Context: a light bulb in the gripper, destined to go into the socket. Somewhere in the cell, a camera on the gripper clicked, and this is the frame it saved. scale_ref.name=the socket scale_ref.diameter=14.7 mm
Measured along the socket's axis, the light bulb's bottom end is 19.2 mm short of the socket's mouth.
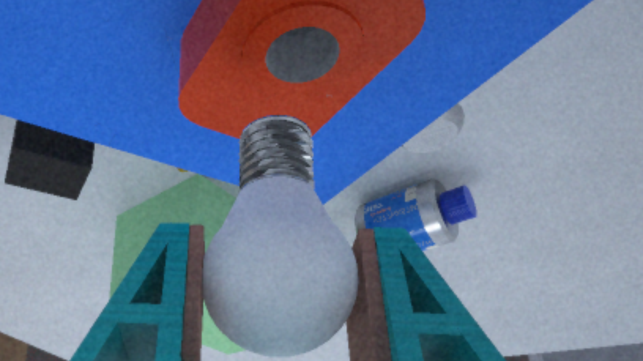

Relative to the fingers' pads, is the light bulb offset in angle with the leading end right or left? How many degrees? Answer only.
0 degrees
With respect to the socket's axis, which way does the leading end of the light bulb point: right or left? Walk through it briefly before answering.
Leading end at x=275, y=137
30 mm back along its center line: x=277, y=279
If it were straight, that would be at x=282, y=279
The difference has a component of 5.0 px left
At about 5.99 px/mm, that's 5.0 / 5.99 = 0.8 mm
Its back end leans asin(0.8 / 30) = 2° that way, so its leading end points right
So: Right
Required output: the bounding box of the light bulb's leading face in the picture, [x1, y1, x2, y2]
[240, 113, 311, 158]
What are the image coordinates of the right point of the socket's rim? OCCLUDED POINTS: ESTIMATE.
x=339, y=51
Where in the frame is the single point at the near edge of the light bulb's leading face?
x=272, y=113
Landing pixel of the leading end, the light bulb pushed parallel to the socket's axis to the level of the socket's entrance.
x=271, y=62
